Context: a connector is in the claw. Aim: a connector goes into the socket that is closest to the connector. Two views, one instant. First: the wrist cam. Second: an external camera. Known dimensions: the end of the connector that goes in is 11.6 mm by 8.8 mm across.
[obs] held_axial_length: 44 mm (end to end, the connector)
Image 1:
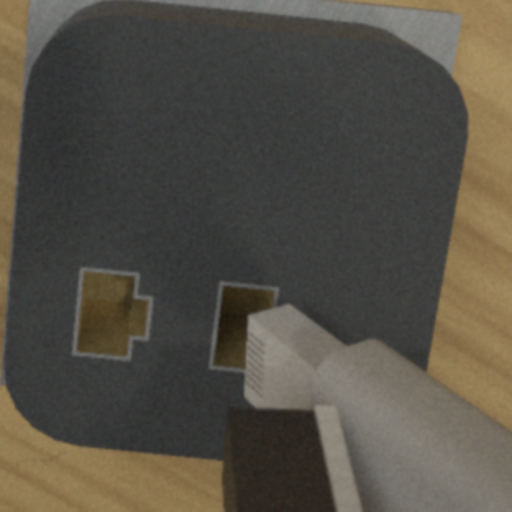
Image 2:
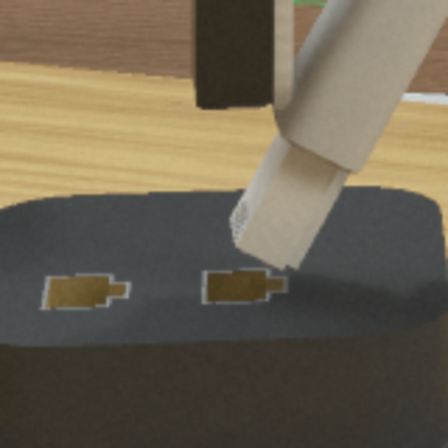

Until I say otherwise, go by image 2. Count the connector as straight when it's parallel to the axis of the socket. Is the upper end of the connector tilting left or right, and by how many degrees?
Right, 30 degrees
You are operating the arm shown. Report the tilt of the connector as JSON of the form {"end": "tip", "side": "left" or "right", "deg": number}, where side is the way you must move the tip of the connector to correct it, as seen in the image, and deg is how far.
{"end": "tip", "side": "right", "deg": 30}
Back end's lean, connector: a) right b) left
a
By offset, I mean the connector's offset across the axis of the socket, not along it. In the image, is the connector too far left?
No
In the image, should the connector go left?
Yes
